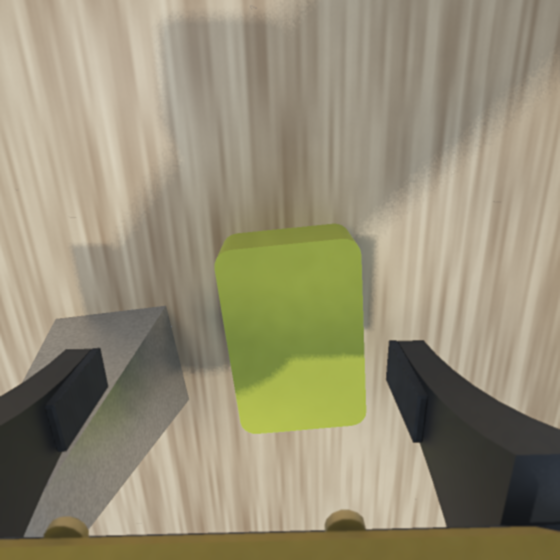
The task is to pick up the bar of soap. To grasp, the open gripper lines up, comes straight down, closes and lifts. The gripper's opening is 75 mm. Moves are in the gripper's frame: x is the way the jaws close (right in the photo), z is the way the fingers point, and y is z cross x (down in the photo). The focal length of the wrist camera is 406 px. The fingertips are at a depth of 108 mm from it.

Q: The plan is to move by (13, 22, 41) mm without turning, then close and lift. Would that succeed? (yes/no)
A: yes

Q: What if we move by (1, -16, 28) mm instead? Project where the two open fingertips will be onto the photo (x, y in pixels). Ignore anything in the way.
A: (135, 274) and (372, 267)

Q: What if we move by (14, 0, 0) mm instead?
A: (156, 365) and (437, 358)

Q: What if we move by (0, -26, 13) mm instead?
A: (108, 260) and (382, 253)
